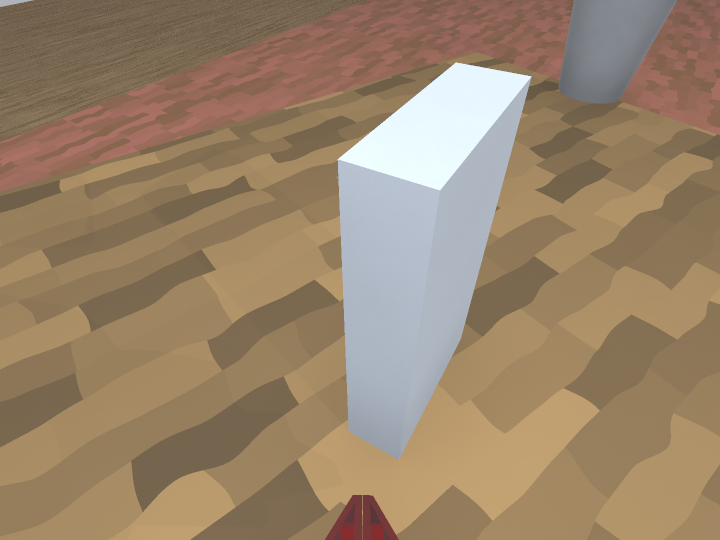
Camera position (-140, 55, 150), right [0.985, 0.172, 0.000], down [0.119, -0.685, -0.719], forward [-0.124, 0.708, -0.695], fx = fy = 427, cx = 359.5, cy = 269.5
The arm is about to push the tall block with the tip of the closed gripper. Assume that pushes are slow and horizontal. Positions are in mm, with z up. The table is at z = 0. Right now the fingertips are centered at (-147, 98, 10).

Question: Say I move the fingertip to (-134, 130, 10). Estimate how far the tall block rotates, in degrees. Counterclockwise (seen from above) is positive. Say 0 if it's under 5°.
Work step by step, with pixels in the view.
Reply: The push goes from (362, 503) to (414, 412).
In the view, it goes mostly up.
The center of mass is at (423, 285). Projected to the push's height, it's at (411, 367).
The push's line passes right of the center of mass.
Pushing up, right of the center of mass, turns it counterclockwise.
Answer: 10

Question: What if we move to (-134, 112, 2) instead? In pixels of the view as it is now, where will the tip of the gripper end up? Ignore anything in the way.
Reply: (406, 473)

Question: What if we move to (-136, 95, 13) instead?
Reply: (398, 520)
